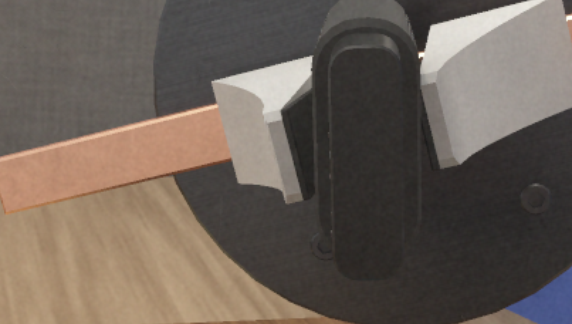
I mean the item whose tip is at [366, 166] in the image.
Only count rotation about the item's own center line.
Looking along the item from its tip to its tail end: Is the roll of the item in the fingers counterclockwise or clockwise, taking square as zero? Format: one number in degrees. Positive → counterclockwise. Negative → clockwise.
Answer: -13
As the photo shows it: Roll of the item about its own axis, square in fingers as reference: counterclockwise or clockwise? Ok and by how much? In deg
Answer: Clockwise, 13°
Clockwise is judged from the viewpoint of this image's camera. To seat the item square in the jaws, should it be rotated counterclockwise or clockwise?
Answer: Counterclockwise
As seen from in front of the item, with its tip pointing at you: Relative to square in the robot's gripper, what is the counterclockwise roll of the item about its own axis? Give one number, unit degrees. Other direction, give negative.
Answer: -13
